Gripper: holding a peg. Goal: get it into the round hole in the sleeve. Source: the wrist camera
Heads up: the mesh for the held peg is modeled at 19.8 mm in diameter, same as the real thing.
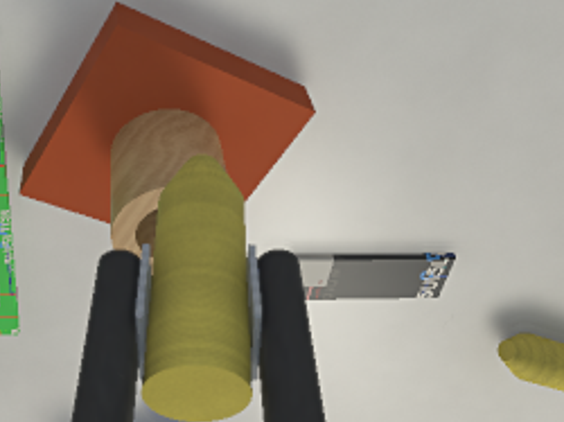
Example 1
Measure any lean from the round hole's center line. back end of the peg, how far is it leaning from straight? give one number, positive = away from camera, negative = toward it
+3.7°
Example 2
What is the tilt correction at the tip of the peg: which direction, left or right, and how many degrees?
Left, 8.0°
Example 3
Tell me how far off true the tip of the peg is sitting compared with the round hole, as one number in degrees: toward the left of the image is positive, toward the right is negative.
-8.0°
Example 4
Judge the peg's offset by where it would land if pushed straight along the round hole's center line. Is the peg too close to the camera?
Yes.
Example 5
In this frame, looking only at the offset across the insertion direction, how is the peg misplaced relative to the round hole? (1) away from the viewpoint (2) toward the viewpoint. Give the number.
2
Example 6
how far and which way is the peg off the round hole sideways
9.2 mm right
